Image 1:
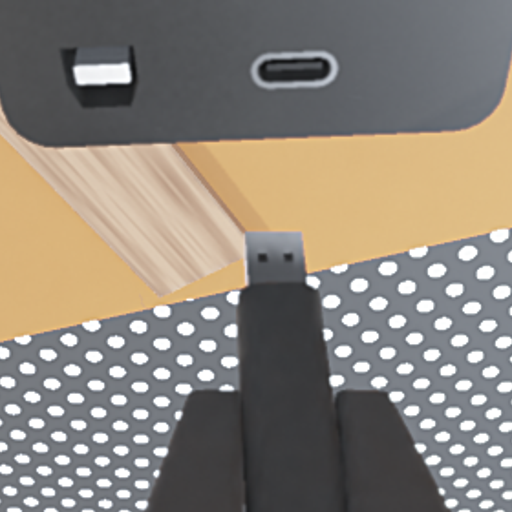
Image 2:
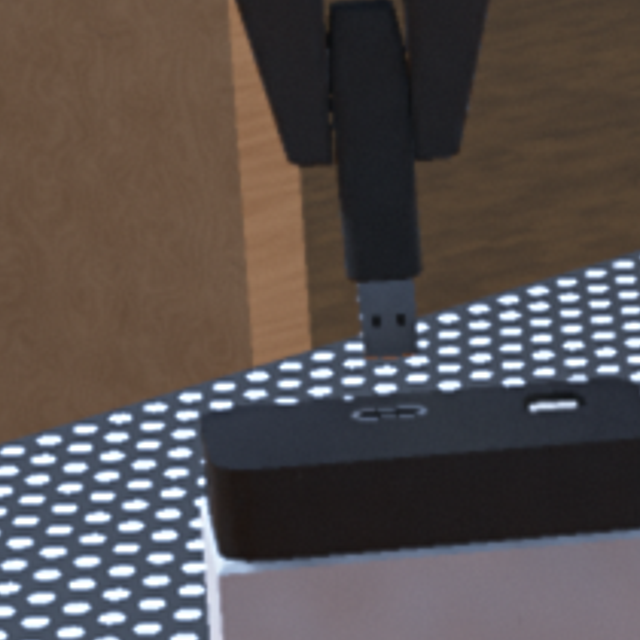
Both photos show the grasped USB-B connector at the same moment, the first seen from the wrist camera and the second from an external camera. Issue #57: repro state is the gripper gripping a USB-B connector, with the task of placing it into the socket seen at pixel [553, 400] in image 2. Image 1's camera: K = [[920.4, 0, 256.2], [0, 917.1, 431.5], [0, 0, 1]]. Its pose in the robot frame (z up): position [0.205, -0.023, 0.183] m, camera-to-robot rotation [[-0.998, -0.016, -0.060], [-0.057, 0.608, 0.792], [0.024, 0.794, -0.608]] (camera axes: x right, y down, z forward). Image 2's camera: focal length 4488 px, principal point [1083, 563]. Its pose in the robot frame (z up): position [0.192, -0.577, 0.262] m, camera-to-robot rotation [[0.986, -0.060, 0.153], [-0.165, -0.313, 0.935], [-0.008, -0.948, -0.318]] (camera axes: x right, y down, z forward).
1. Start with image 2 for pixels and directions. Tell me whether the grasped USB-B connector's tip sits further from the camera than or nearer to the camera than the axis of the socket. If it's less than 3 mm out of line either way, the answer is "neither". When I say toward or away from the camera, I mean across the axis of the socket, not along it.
Further

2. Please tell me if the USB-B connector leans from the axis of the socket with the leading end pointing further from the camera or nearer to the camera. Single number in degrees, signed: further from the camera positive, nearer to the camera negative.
+1

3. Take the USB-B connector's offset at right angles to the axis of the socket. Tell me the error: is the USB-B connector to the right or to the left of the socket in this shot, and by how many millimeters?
To the left, 22.8 millimeters

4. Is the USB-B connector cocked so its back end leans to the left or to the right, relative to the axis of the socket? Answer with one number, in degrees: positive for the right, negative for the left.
-1

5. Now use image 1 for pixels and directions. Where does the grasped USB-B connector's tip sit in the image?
[272, 250]

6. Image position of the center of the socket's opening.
[101, 78]

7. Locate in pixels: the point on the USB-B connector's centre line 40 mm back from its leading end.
[292, 479]

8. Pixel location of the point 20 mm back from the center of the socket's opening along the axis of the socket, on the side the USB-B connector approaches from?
[87, 182]

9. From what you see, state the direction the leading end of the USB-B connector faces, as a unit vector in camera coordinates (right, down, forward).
[-0.05, -0.79, 0.62]

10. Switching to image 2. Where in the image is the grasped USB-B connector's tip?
[390, 351]

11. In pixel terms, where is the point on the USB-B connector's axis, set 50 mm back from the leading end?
[362, 15]

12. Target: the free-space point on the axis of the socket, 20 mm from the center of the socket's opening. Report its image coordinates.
[546, 263]

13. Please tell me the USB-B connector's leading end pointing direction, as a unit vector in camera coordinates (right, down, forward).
[0.03, 0.94, 0.33]

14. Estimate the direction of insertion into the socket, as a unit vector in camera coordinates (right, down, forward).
[0.01, 0.95, 0.32]

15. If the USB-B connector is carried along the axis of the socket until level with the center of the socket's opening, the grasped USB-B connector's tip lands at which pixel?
[391, 360]

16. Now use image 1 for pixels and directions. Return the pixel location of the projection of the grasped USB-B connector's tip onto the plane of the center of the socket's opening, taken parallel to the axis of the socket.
[271, 243]
